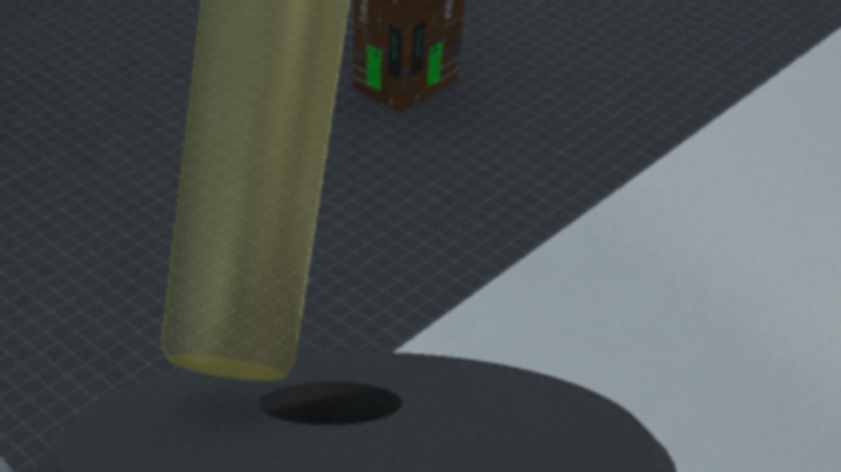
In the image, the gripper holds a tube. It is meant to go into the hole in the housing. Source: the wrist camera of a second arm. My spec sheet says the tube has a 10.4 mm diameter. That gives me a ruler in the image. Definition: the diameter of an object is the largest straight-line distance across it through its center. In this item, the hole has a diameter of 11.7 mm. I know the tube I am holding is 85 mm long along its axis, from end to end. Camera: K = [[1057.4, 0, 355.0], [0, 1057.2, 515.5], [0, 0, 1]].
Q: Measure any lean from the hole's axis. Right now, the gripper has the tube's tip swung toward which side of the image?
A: Left
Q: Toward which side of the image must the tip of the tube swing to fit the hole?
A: Right
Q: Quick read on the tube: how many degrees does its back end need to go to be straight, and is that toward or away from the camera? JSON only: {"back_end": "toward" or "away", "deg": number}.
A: {"back_end": "toward", "deg": 7}
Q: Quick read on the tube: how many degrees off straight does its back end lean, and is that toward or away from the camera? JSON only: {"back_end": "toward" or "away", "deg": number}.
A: {"back_end": "away", "deg": 7}
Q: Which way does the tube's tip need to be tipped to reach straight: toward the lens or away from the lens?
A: Away from the lens, by 7°.
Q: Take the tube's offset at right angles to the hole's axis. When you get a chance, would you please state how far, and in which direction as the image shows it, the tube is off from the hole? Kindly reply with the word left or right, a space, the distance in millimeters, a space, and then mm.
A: left 8 mm
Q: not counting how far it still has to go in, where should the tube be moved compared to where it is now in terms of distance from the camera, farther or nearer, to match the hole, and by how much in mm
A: farther, 1 mm
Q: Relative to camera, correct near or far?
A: Far
